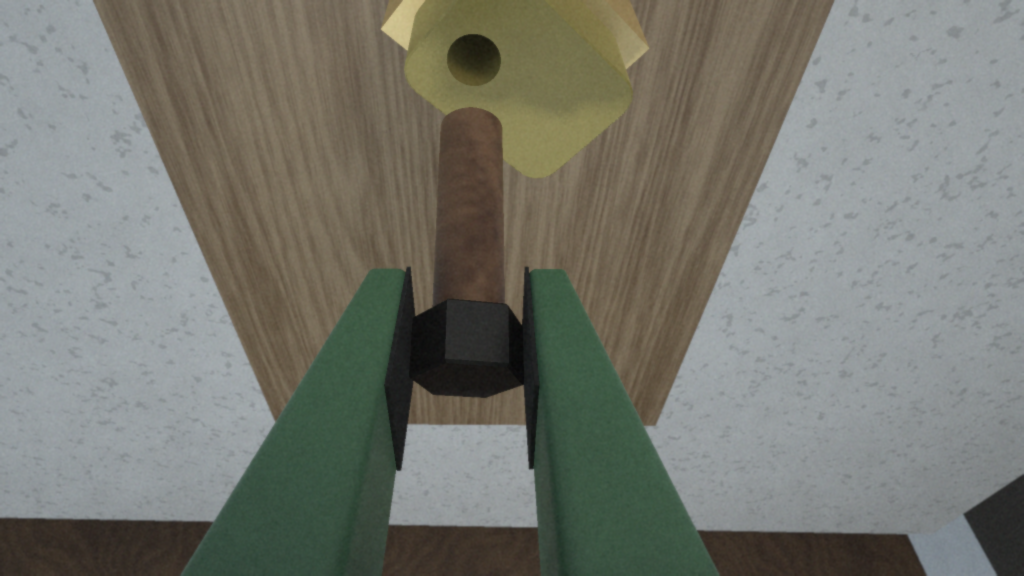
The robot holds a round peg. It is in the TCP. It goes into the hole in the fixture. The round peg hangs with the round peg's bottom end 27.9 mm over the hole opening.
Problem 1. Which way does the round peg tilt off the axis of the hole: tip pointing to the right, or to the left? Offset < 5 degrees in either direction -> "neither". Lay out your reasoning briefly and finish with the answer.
Tip at [471, 124]
50 mm back along its center line: [468, 355]
If it were straight, that would be at [465, 306]
The difference has a component of 5.0 px to the right
At about 6.44 px/mm, that's 5.0 / 6.44 = 0.8 mm
Its rear end leans asin(0.8 / 50) = 1° that way, so its tip points to the left
=> neither

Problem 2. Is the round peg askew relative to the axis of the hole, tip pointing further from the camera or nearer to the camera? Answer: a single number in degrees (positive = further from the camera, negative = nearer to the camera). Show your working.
If it were straight, the round peg would be seen about 31° from end-on
It's seen about 47° from end-on
Its rear end leans 47 - 31 = 16° further from the camera, so its tip points nearer to the camera
=> -16

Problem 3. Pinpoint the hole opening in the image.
[473, 60]

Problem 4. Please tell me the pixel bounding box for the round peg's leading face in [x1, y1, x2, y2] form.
[448, 107, 494, 140]

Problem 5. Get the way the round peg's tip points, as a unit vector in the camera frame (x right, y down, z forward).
[-0.01, -0.89, 0.46]

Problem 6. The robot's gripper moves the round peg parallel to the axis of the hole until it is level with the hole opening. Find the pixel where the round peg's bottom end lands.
[473, 60]

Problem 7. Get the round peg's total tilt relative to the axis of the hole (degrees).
16 degrees
